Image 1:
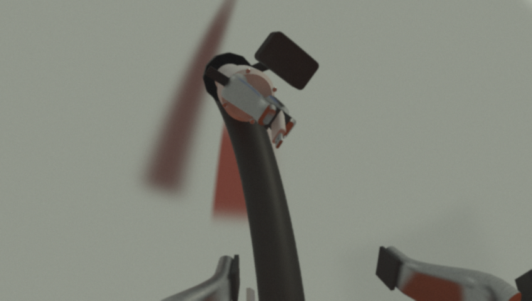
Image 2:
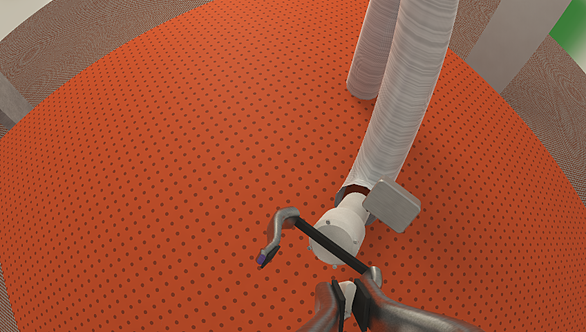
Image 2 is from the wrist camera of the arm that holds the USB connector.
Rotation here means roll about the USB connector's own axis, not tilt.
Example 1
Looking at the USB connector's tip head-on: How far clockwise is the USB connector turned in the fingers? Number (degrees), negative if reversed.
-18
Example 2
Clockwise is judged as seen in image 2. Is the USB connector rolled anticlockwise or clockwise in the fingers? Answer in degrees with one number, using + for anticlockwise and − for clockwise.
-18
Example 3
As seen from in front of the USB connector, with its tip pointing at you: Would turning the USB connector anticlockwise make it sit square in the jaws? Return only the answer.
no
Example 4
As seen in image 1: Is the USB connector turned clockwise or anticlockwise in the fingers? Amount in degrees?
anticlockwise, 18°
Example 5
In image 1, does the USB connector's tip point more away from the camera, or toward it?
toward
